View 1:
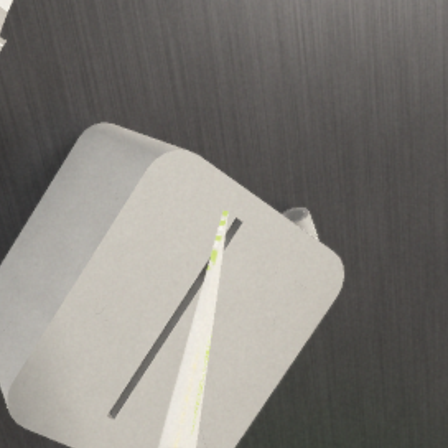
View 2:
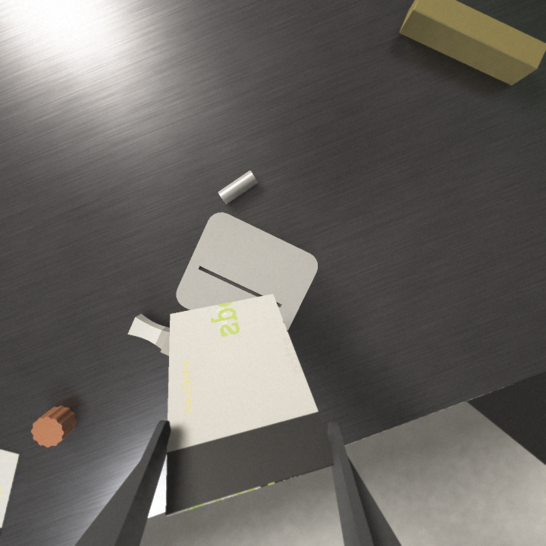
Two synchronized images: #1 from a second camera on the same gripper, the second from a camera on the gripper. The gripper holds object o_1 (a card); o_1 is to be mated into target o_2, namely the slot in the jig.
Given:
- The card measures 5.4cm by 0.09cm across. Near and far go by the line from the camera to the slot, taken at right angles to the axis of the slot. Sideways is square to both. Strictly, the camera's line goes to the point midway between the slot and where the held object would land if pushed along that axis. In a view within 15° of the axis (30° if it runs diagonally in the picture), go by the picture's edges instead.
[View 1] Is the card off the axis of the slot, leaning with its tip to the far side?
yes
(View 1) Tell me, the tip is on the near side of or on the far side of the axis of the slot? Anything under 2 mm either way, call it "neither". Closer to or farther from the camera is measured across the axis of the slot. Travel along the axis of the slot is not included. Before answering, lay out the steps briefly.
Tip at (208, 340), slot at (173, 320)
Gap along the axis ≈ 26.3 mm
Pushed straight in, it lands at (157, 293)
Its miss has a component of 30.6 px to the near side
Scale that way ≈ 3.73 px/mm
Offset = 30.6 / 3.73 = 8.2 mm
=> near side
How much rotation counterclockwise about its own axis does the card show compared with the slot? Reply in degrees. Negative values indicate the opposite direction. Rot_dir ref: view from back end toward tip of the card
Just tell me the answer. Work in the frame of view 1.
32
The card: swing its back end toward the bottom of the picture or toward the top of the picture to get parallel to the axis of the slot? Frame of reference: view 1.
up
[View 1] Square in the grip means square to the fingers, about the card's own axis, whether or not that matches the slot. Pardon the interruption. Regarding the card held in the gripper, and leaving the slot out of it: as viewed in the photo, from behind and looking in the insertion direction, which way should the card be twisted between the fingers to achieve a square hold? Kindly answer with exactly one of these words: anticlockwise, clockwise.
clockwise
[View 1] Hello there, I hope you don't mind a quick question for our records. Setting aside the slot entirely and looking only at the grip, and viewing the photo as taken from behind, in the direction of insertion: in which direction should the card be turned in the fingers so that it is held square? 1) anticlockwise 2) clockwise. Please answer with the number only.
2
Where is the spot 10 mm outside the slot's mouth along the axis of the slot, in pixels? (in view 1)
(191, 337)
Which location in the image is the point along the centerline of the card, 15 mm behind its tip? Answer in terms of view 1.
(197, 387)
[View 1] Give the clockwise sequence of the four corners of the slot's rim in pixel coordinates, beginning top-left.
(235, 218), (242, 222), (114, 419), (106, 415)
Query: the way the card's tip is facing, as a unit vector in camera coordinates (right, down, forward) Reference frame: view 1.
[0.24, -0.46, 0.86]
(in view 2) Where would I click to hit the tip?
(223, 304)
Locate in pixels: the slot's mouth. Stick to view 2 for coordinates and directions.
(240, 286)
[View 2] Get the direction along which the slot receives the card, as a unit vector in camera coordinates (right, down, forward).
[-0.01, -0.10, 1.00]
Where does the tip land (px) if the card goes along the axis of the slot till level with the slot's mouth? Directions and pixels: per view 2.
(229, 295)
